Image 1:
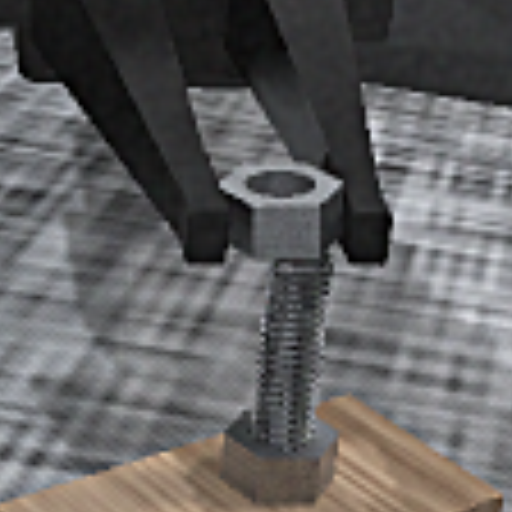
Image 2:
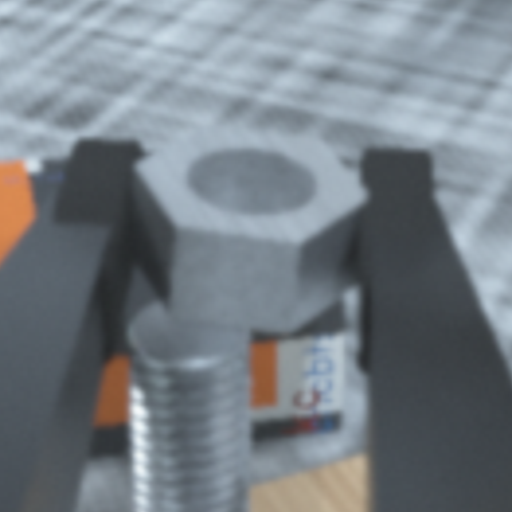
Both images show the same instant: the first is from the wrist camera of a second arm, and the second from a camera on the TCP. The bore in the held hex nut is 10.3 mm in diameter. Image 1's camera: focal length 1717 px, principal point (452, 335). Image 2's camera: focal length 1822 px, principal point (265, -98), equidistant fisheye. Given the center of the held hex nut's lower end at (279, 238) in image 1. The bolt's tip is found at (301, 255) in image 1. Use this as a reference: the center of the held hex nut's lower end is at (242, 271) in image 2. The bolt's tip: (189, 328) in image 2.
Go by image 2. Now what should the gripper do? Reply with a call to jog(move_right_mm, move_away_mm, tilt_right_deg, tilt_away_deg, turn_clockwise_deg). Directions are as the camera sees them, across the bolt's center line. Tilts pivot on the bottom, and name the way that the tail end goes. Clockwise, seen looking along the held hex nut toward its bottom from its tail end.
jog(-4.3, -2.3, -5, 0, 0)
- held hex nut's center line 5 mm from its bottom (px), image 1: (280, 206)
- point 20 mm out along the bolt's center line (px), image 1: (314, 128)
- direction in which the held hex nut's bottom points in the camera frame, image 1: [-0.06, 0.89, 0.45]
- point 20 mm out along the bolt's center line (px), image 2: (185, 107)
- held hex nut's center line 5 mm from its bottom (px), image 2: (248, 219)
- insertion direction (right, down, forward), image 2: [-0.01, 0.93, 0.37]
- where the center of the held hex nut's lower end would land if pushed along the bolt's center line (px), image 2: (242, 311)
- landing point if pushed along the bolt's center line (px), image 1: (277, 262)
